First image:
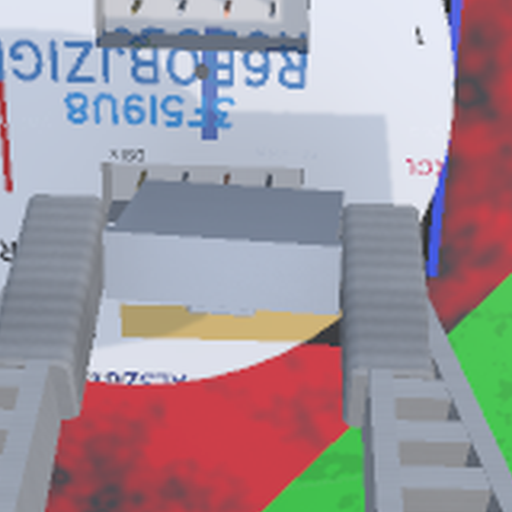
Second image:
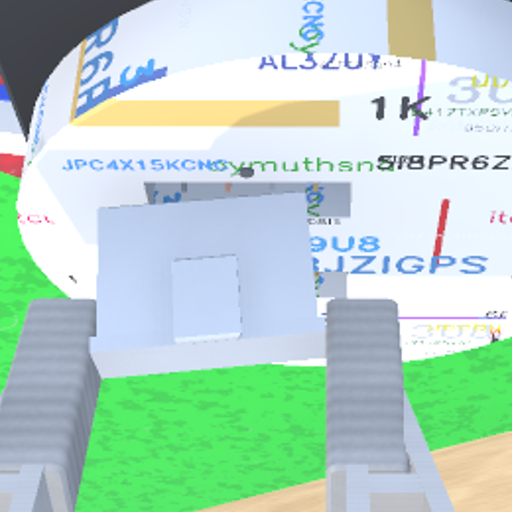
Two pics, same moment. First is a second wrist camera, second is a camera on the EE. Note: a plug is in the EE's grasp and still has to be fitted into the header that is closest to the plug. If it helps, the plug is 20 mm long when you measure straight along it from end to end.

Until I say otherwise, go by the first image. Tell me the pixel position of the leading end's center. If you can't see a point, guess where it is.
[243, 213]
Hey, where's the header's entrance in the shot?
[202, 195]
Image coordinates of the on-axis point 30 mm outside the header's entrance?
[182, 298]
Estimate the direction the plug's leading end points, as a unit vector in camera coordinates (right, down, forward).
[0.11, -0.37, 0.92]
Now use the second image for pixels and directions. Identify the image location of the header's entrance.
[249, 200]
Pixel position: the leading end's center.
[204, 213]
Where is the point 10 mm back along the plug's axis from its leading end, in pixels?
[207, 282]
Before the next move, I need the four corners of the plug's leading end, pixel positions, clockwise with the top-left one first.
[97, 207], [305, 189], [305, 219], [107, 236]
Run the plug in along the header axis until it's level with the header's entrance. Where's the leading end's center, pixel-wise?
[205, 195]
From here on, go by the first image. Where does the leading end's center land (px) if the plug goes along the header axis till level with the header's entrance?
[244, 205]
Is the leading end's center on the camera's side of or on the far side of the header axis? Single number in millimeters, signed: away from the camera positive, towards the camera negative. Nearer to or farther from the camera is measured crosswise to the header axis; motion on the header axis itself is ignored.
+0.5
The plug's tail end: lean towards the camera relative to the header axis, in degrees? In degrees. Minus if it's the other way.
+1.7
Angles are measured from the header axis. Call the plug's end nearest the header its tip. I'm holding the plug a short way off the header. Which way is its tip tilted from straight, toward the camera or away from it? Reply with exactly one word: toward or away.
away
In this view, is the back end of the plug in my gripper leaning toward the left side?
Yes
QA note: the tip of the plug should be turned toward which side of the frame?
Left
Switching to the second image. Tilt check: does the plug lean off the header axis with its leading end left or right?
Left
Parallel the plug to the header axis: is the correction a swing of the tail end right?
No
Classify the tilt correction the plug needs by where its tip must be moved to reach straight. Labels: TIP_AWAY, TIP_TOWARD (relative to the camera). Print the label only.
TIP_AWAY
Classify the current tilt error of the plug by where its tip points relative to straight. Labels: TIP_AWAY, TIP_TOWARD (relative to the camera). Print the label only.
TIP_TOWARD
